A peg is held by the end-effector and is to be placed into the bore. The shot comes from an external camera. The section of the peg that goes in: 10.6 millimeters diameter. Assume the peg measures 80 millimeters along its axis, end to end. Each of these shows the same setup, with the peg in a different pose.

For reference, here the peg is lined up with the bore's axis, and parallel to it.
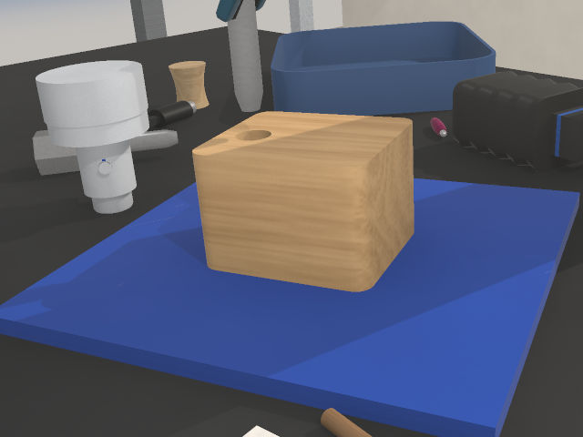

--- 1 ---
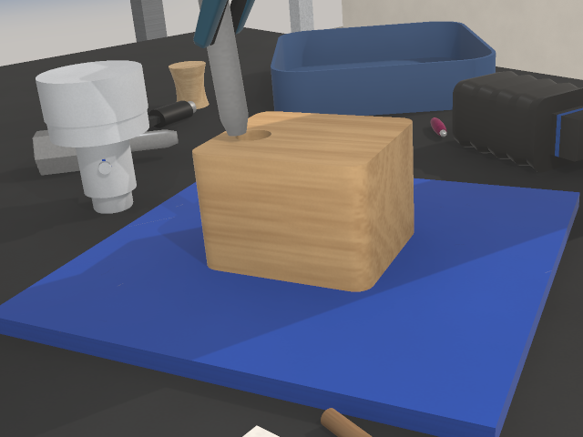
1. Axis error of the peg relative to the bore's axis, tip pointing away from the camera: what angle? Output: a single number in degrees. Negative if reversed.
-1
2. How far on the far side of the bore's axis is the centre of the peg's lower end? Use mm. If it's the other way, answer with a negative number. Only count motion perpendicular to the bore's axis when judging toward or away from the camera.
-6

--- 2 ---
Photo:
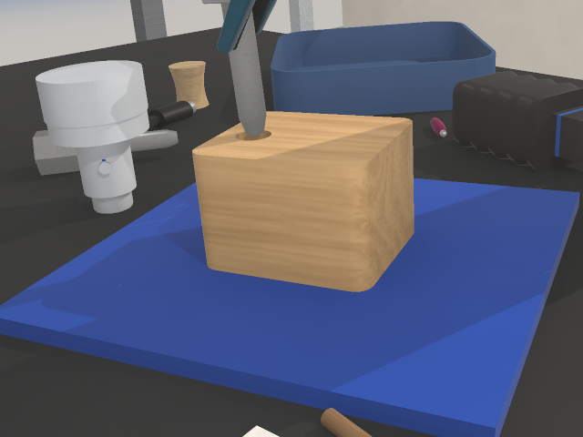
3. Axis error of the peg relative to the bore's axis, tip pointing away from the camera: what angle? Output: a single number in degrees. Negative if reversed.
5
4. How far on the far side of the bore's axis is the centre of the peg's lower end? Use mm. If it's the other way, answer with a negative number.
2

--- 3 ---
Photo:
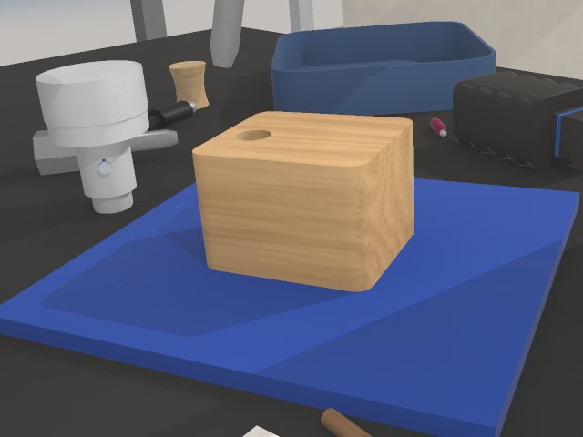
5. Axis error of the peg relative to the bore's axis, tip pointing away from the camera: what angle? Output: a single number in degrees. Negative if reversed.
4
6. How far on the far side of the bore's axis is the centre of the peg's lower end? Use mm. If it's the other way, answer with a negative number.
4

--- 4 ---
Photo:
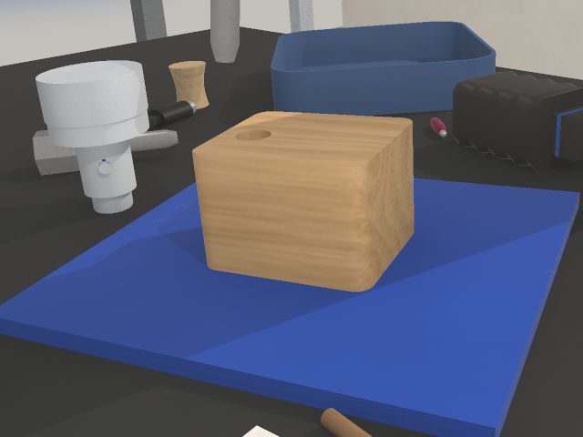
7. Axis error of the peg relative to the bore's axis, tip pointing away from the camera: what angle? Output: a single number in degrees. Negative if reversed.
-1
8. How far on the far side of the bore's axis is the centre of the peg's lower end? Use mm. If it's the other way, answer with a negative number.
3

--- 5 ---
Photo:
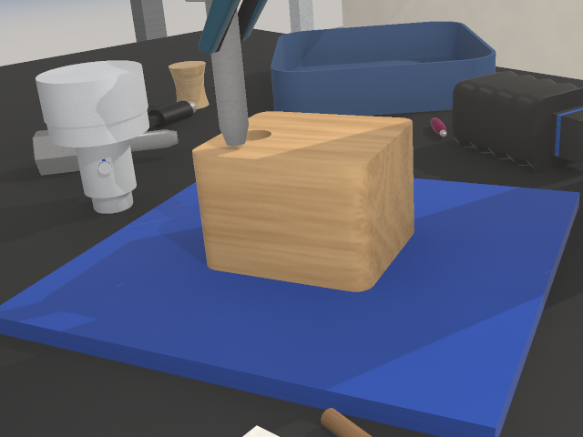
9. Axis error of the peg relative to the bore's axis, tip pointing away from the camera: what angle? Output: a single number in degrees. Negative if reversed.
0
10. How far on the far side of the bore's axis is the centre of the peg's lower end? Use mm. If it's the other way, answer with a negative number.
-14

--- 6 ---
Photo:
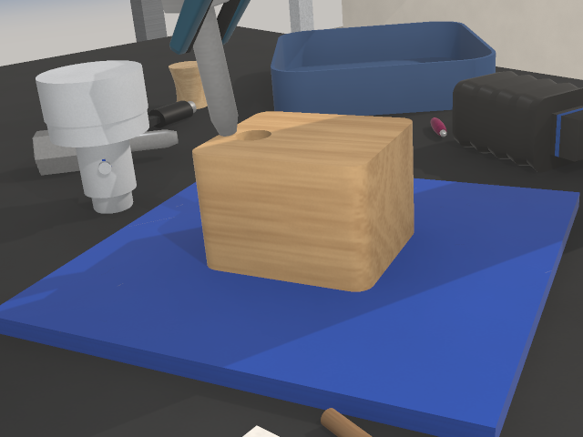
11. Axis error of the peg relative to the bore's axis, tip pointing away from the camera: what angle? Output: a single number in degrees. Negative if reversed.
10
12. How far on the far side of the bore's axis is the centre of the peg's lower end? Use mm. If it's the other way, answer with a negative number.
5

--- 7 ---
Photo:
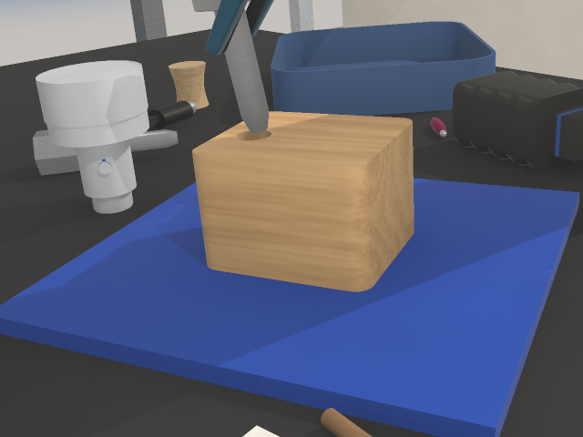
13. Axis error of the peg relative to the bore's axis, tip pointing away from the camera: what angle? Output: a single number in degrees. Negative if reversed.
12
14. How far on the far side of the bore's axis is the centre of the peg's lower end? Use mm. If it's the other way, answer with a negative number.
0
